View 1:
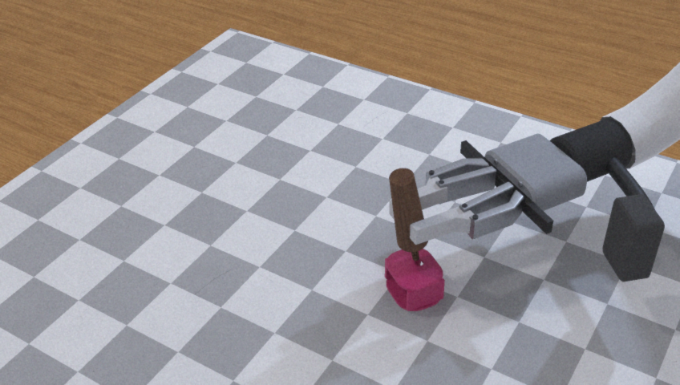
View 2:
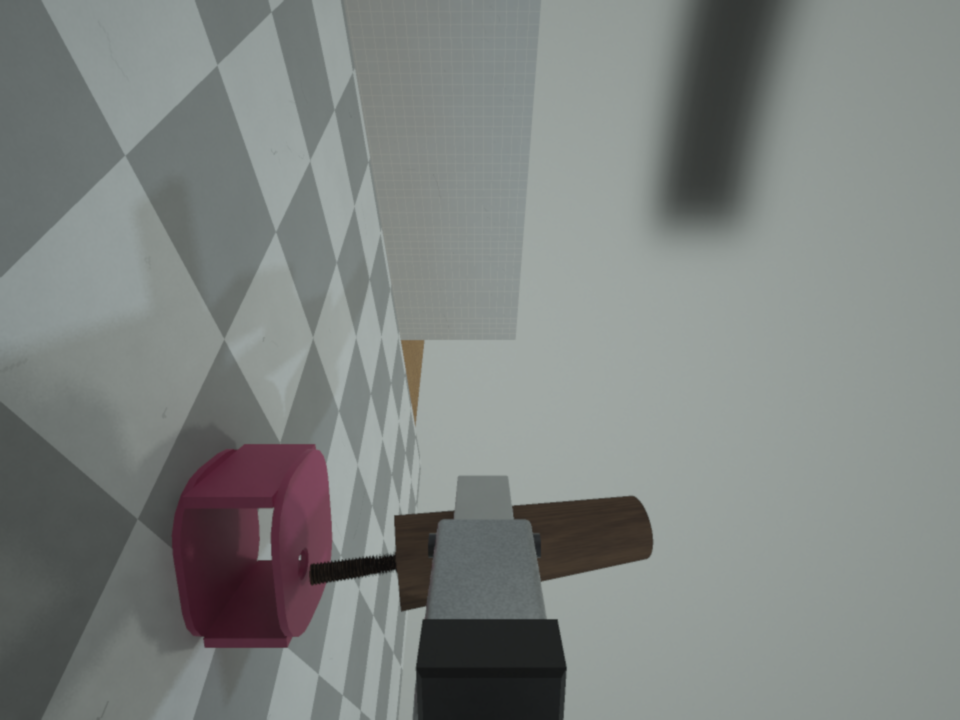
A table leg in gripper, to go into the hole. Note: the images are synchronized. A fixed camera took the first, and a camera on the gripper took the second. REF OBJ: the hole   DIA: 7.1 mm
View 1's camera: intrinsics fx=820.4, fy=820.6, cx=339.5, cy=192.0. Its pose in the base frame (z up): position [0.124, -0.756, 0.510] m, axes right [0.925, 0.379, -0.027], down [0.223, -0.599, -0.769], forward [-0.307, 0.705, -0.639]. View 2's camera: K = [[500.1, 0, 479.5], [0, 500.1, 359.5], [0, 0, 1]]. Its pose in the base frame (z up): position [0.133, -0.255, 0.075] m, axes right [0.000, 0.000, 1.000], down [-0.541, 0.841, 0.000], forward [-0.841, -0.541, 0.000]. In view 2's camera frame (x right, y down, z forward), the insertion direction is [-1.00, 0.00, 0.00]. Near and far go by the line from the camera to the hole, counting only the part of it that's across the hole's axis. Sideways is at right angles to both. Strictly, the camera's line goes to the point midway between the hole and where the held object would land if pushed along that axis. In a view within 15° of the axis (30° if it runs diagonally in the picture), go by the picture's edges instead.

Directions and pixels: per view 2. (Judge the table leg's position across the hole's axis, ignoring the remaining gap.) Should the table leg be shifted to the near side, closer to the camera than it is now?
Yes

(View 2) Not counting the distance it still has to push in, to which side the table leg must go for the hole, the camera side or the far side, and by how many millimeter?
To the camera side, 3.0 mm.

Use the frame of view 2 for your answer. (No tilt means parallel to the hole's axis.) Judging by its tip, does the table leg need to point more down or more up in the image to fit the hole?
up

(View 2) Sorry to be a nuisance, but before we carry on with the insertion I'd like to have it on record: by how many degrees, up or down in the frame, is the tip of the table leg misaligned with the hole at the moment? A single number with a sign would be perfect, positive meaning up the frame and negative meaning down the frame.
-8°

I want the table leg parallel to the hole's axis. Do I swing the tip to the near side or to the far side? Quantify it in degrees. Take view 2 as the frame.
far side, 7°

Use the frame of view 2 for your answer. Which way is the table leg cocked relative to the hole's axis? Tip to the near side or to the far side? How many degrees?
near side, 7°
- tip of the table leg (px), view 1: (415, 258)
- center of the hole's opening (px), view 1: (418, 262)
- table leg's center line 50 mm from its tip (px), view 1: (408, 218)
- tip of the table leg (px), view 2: (310, 574)
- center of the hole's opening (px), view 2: (303, 563)
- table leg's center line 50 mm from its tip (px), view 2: (487, 548)
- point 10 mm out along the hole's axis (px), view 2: (339, 563)
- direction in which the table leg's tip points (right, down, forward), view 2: [-0.98, 0.08, -0.17]
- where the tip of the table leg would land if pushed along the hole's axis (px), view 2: (305, 574)
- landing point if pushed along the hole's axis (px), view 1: (415, 259)

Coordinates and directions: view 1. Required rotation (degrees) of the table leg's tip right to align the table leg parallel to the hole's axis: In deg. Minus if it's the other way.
-8

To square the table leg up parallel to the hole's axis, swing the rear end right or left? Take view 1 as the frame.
right

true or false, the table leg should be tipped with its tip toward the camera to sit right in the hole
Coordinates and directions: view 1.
true

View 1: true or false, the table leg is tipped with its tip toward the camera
false
